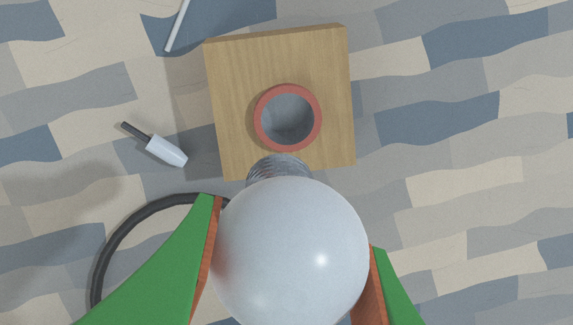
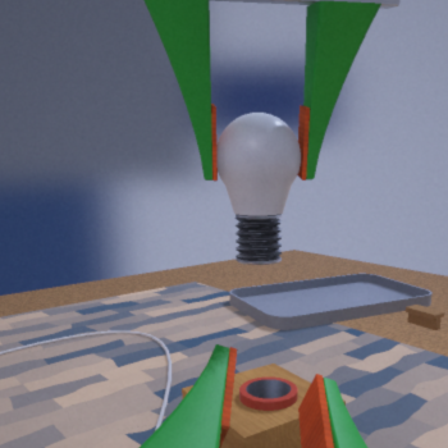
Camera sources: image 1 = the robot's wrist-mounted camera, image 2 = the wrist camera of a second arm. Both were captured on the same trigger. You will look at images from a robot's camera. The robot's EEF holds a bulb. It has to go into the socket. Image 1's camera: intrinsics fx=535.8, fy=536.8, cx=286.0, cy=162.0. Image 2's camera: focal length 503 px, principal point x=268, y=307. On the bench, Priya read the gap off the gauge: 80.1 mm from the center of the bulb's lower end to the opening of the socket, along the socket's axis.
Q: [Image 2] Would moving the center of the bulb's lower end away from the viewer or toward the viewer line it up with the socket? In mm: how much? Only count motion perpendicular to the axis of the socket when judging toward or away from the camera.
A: away, 7.7 mm
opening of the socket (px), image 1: x=287, y=119
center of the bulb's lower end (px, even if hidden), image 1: x=279, y=184
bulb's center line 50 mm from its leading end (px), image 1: x=287, y=248
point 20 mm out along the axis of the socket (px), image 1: x=290, y=130
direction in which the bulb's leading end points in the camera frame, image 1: [-0.06, -0.32, 0.94]
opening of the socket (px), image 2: x=268, y=388
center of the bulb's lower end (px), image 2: x=258, y=261
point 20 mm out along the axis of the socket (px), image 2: x=268, y=357
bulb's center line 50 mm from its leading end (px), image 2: x=258, y=166
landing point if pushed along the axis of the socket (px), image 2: x=259, y=394
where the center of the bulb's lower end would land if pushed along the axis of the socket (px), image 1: x=271, y=127
